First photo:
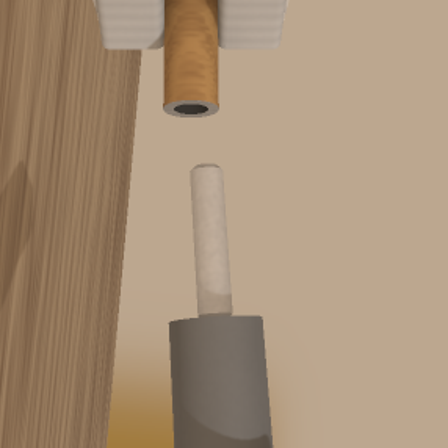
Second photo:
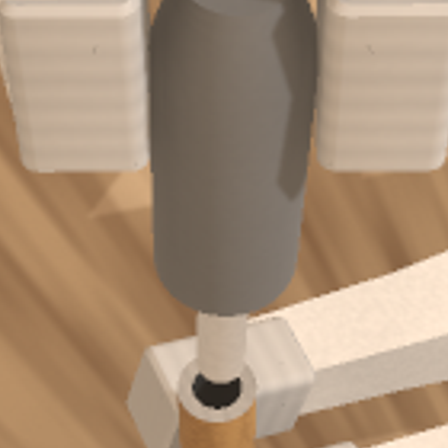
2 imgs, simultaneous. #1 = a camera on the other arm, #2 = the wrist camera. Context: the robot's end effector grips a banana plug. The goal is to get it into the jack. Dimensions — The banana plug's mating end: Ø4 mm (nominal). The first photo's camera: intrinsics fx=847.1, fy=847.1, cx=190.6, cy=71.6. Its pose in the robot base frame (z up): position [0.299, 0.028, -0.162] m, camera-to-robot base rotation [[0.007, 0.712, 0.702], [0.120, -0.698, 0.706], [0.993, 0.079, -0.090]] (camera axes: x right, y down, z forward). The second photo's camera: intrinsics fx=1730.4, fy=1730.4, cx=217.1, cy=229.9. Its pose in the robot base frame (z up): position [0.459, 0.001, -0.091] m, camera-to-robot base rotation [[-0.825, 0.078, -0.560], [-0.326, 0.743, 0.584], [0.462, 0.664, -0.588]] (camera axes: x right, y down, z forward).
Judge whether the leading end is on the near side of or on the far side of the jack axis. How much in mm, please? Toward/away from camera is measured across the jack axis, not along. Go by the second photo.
near side, 1.9 mm
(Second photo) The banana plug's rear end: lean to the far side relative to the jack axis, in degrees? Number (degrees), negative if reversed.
-3
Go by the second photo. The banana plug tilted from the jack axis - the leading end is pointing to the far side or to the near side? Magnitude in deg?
far side, 3°
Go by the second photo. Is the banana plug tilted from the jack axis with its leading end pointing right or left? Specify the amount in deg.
left, 1°
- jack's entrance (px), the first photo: [191, 108]
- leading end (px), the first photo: [206, 166]
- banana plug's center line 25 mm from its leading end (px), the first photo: [219, 385]
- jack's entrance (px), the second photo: [217, 387]
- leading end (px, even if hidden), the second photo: [220, 364]
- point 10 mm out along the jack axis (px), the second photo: [216, 327]
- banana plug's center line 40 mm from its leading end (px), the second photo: [233, 75]
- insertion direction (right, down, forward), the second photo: [0.00, 0.57, 0.82]
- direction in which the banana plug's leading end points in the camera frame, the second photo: [-0.02, 0.52, 0.85]
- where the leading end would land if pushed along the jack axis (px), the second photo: [220, 406]
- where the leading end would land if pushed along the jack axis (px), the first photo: [205, 110]
